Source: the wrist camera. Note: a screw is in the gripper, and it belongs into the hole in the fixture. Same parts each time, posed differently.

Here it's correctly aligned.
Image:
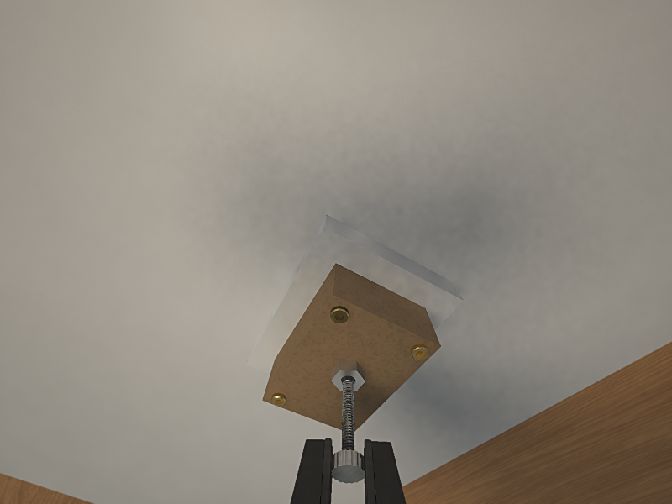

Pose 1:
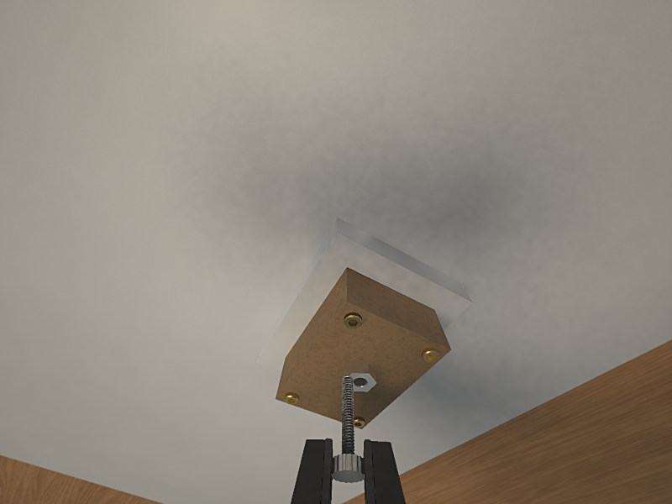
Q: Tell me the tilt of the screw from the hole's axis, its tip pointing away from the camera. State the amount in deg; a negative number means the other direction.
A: -4

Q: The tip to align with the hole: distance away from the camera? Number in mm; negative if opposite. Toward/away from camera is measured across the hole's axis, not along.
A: 6.0

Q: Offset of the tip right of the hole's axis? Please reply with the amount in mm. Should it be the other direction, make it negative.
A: -4.5

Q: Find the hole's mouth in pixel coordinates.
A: (360, 382)

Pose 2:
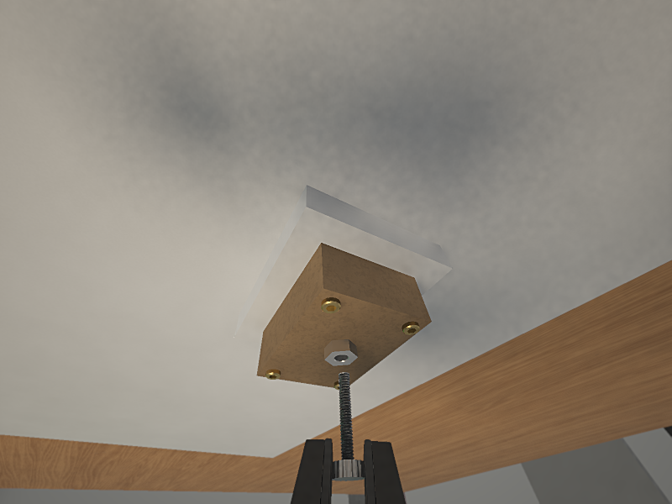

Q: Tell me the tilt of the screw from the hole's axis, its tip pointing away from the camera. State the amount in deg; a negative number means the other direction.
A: -3

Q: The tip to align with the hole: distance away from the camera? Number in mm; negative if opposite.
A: 2.4

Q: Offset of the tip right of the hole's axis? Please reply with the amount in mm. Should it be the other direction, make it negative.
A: 0.5

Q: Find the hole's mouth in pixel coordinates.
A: (341, 358)

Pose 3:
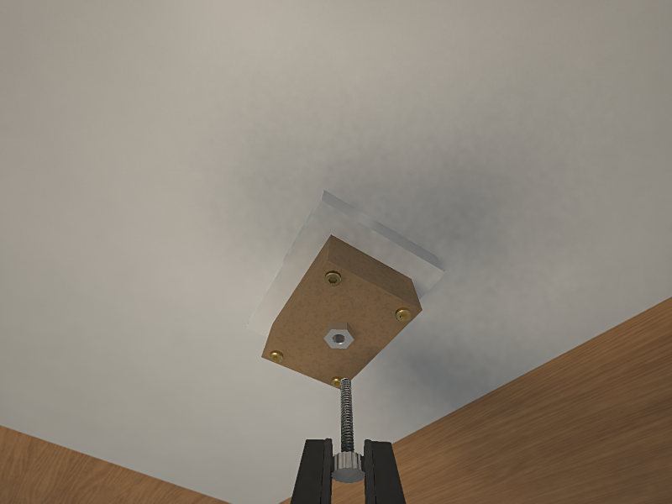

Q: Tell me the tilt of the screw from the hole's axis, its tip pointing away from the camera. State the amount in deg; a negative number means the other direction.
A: 0

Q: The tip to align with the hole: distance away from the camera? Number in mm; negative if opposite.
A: -2.8

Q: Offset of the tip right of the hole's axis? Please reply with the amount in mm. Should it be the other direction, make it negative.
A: 3.0

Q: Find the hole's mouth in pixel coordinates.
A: (338, 339)

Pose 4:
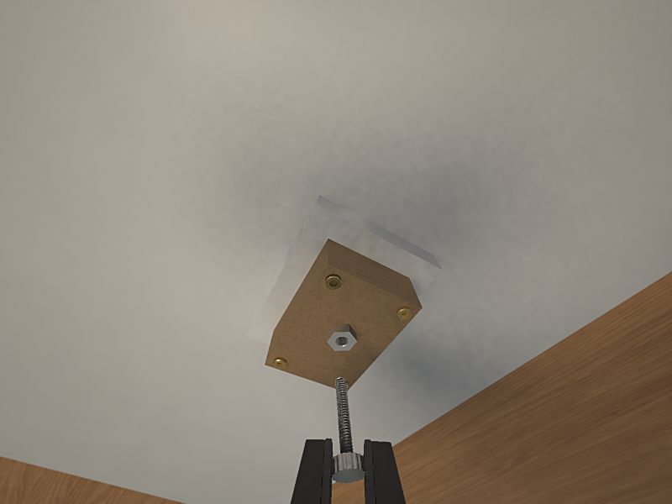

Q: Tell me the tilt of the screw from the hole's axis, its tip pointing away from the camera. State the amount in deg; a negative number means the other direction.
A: -3

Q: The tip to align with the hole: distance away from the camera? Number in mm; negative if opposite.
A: -0.7

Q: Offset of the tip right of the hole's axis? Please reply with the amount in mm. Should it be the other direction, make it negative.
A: -1.1

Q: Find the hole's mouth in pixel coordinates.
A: (342, 341)

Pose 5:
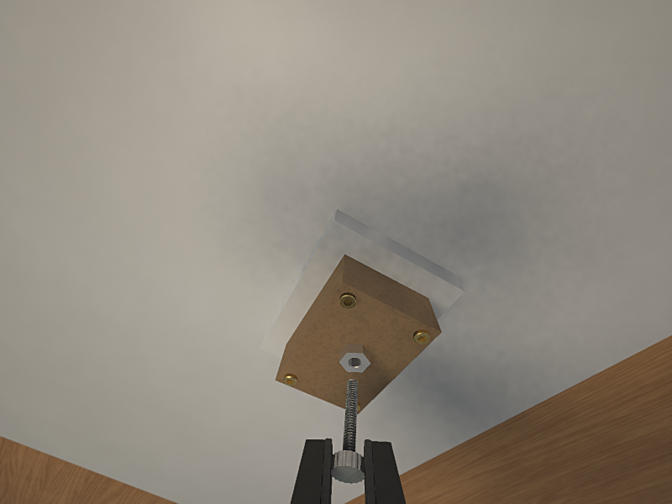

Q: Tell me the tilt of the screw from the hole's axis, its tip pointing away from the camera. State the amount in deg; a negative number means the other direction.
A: -1

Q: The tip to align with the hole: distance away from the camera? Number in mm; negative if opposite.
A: 1.4

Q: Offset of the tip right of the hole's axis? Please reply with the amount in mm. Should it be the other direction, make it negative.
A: -0.7

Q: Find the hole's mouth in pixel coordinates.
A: (354, 362)

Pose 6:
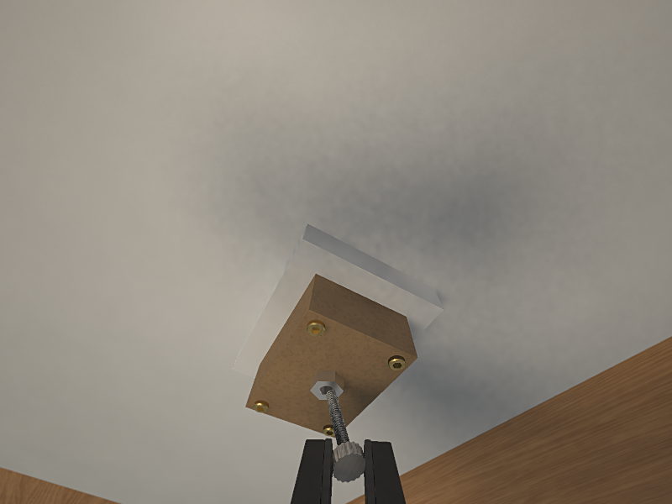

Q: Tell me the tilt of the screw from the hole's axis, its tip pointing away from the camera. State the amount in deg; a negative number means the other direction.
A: 17

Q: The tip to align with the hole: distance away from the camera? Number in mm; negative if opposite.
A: -0.5

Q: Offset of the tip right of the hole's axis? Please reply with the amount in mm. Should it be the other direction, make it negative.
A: 1.7

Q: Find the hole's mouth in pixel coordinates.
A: (326, 390)

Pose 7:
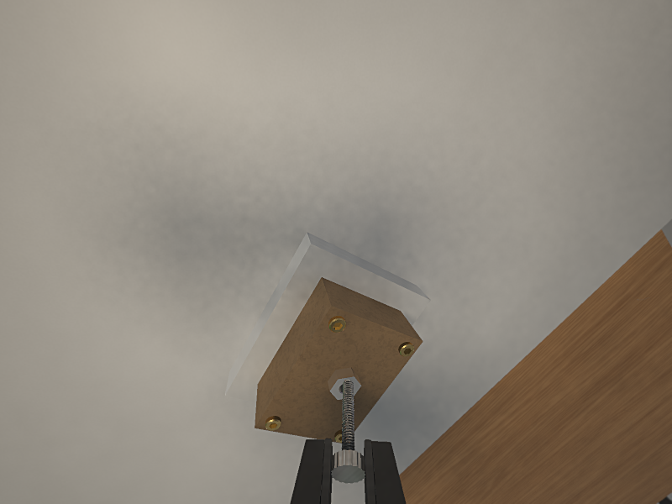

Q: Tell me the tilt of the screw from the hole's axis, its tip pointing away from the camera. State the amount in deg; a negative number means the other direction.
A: -1

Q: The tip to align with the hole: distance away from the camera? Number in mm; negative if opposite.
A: 6.2

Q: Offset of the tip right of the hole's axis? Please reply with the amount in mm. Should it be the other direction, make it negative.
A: 1.4

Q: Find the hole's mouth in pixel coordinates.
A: (345, 388)
